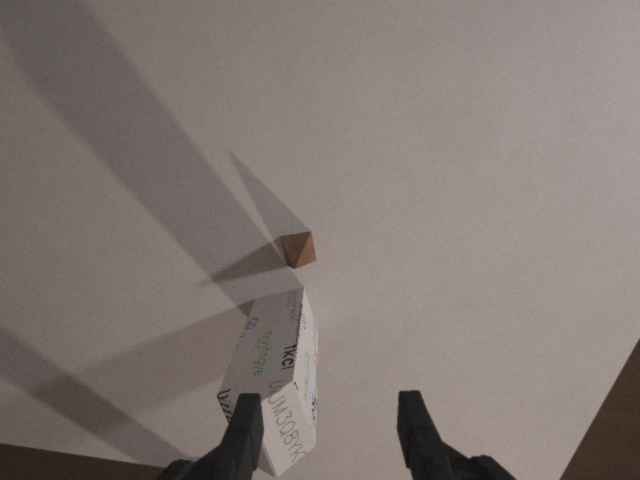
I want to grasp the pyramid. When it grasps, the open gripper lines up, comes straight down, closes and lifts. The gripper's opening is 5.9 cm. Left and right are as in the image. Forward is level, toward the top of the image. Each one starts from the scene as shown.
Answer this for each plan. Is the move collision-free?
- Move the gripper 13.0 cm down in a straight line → Yes.
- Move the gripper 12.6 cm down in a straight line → Yes.
